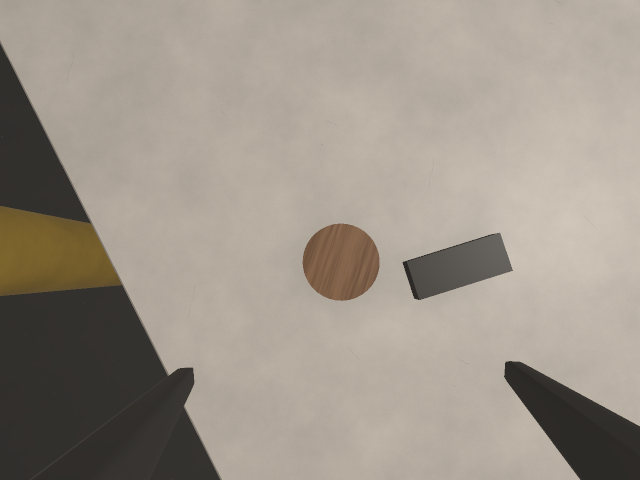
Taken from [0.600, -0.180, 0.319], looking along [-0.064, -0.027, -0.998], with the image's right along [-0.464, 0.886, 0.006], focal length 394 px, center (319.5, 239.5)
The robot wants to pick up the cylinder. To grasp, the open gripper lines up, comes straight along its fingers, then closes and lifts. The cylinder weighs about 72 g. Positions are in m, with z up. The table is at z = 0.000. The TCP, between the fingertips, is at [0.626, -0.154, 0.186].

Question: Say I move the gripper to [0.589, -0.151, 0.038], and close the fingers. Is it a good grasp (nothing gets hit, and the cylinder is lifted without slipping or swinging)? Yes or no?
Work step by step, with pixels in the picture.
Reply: Open fingertips: [288, 273] and [433, 271]
Their height above the table: 0.038 m
Way in: clear.
The fingers overlap it by 0.022 m from their tips.
Width at the pads: 0.048 m
Once gripped, the pads press on it about 20° from head-on.
Weight: about 72 g
Center of mass: [338, 262]
The pads can hold that.
Answer: Yes

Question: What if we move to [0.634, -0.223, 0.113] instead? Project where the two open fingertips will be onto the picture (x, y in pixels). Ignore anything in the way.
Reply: [113, 288] and [311, 284]

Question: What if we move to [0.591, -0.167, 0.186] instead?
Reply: [210, 262] and [515, 257]

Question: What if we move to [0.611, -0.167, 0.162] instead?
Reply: [202, 309] and [461, 305]

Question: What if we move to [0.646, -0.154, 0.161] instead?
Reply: [188, 405] and [451, 399]
